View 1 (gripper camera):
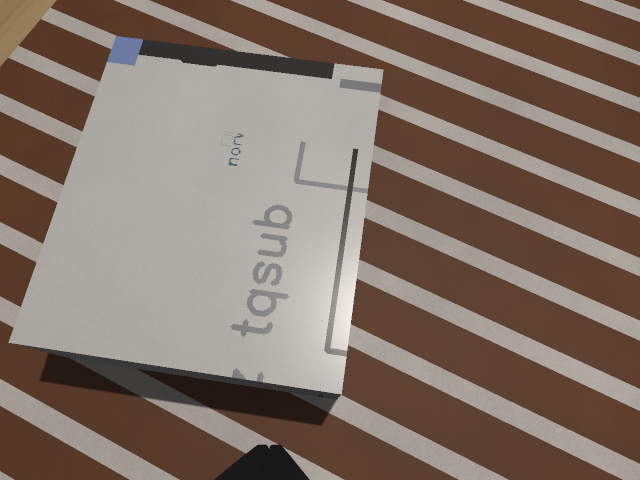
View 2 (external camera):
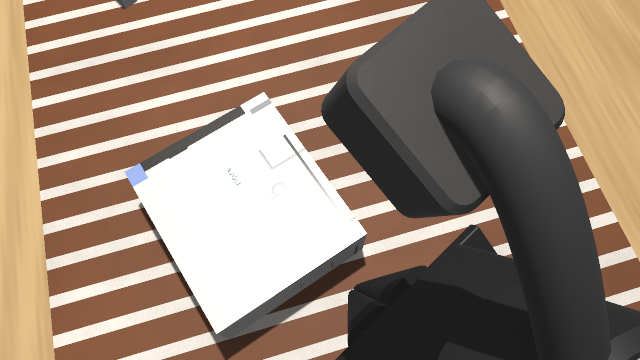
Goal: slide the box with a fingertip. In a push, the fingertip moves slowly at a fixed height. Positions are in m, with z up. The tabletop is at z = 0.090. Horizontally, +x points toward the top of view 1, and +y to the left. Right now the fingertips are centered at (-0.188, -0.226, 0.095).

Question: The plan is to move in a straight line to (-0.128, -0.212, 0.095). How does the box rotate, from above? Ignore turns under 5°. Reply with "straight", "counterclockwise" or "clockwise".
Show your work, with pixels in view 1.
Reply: The push goes from (269, 453) to (232, 246).
In view 1, it goes mostly up.
The center of mass is at (225, 215). Projected to the push's height, it's at (231, 228).
The push's line passes through the center of mass.
Pushing up, through the center of mass, slides it with almost no turn.
Answer: straight
